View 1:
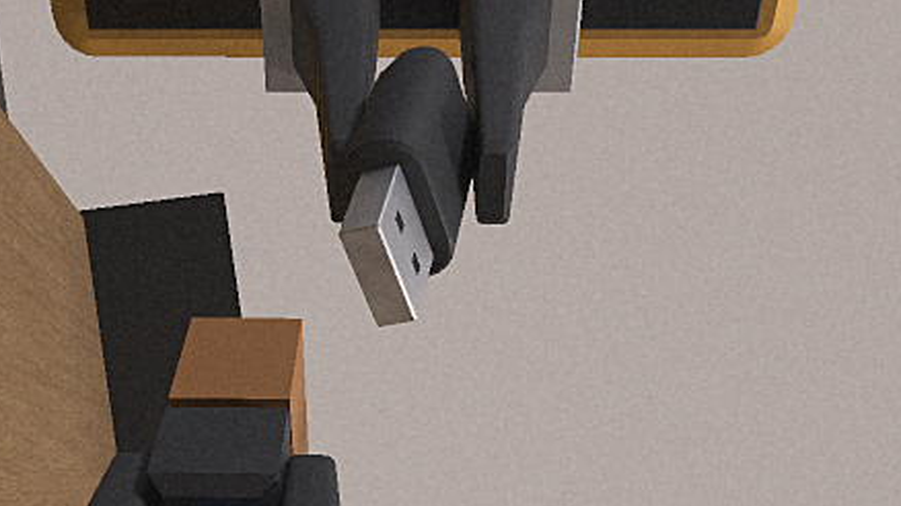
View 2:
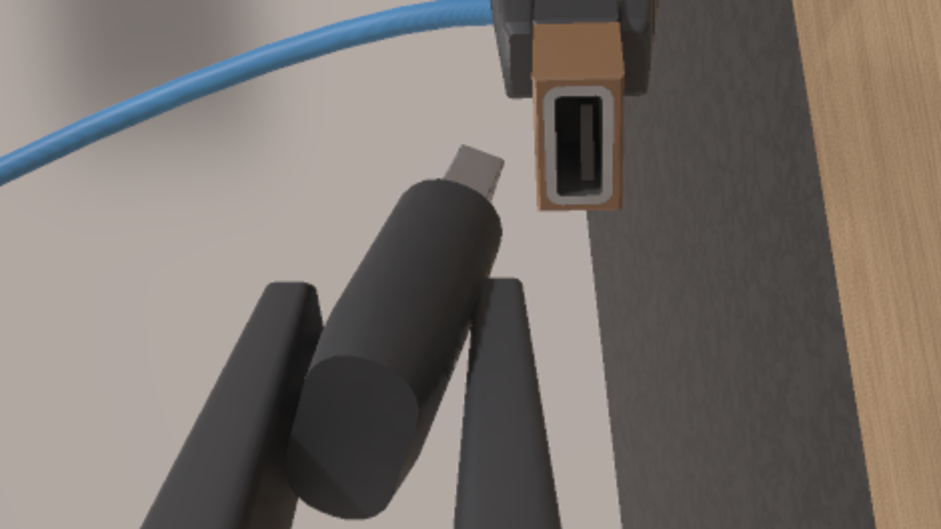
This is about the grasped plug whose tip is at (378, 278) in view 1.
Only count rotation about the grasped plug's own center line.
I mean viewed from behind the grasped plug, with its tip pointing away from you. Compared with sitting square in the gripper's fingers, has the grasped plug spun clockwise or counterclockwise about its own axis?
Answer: clockwise

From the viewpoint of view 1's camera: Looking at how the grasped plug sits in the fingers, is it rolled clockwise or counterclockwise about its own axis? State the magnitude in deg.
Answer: 20° counterclockwise

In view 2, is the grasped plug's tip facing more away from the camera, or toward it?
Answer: away

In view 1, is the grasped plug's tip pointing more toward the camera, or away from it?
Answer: toward
